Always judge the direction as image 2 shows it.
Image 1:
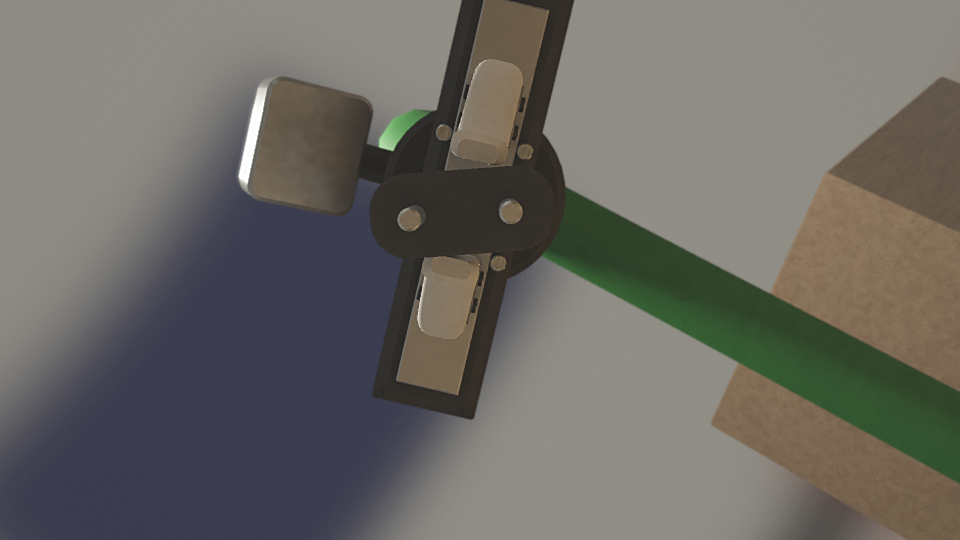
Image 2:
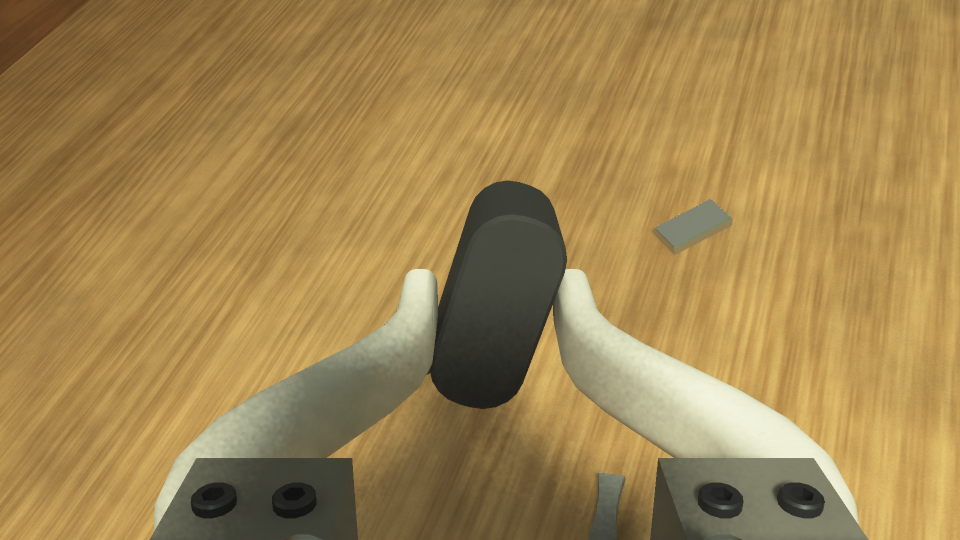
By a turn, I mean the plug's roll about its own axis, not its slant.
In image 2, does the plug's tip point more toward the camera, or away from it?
away

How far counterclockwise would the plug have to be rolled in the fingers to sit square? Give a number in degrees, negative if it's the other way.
17.4

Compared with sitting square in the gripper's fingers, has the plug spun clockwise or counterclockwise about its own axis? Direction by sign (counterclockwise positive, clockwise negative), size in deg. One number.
-17.4
